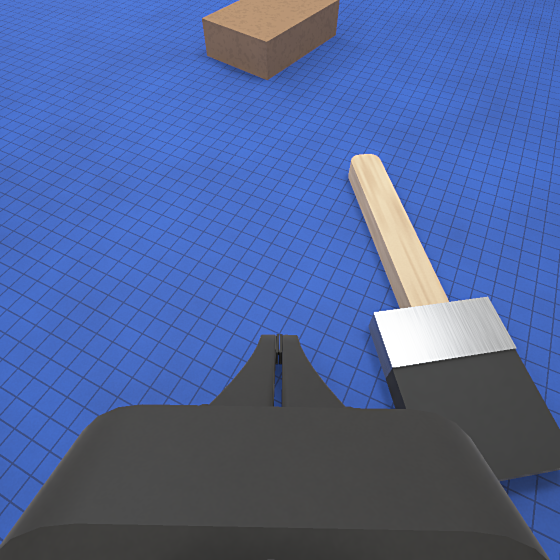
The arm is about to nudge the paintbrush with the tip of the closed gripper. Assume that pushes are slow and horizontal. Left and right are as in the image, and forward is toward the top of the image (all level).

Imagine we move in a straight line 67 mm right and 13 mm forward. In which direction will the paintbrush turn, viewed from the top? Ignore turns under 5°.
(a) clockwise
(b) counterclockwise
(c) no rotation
c
